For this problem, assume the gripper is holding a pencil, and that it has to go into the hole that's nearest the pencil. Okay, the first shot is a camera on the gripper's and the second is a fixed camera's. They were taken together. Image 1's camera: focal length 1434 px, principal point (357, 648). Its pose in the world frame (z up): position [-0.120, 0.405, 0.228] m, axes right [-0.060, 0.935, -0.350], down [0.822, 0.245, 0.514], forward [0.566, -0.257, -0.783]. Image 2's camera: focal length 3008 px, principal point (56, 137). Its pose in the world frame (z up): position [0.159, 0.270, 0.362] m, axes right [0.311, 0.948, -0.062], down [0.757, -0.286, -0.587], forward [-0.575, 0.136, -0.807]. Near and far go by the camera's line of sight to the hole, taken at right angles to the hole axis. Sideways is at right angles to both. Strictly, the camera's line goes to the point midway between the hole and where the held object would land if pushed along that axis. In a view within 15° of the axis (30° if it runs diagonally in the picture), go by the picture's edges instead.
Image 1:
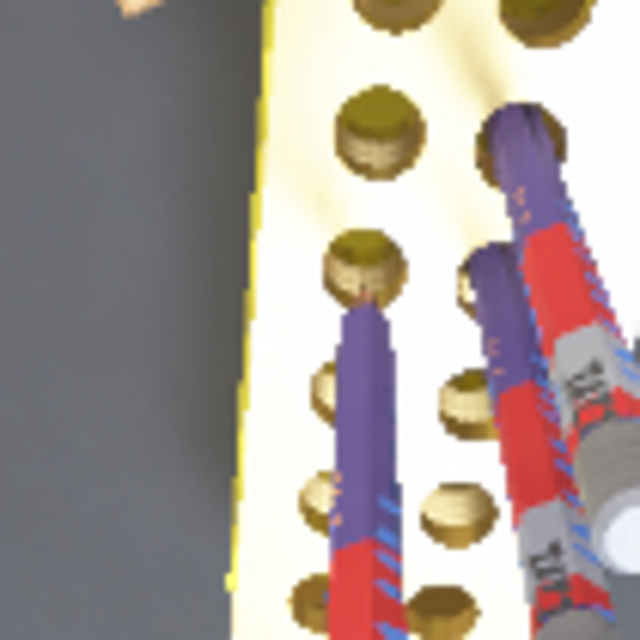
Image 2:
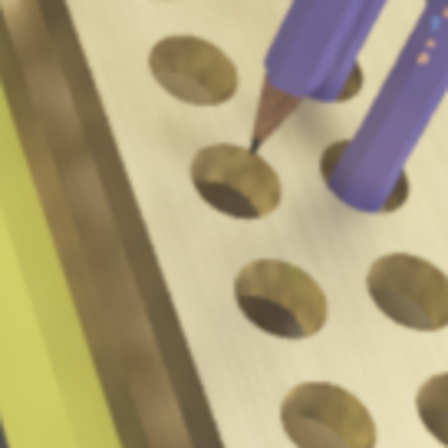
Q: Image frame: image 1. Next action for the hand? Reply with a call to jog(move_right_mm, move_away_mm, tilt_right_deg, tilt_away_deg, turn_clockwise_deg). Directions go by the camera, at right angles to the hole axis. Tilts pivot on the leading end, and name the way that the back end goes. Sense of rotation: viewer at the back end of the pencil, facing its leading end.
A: jog(-0.1, 0.0, 0, 0, 0)
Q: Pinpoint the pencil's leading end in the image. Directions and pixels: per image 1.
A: (364, 287)
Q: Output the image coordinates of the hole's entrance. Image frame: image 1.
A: (364, 271)
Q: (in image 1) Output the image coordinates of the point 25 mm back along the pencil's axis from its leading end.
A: (365, 363)
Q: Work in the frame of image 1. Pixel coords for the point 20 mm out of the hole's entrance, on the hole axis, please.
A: (364, 328)
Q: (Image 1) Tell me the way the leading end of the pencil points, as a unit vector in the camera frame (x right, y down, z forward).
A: [0.00, -0.58, 0.81]
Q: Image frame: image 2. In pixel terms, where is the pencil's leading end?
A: (251, 152)
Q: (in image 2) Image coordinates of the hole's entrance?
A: (236, 181)
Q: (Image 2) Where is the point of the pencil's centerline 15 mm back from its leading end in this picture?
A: (290, 75)
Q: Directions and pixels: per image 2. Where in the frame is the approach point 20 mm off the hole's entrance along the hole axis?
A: (288, 79)
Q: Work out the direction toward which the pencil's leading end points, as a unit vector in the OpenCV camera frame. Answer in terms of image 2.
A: [-0.28, 0.64, 0.72]
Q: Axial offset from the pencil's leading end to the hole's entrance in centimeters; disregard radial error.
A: 0.58 cm
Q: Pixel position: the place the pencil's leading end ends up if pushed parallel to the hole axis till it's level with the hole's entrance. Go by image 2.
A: (236, 181)
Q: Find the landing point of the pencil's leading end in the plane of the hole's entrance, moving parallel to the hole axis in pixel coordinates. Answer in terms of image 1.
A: (364, 271)
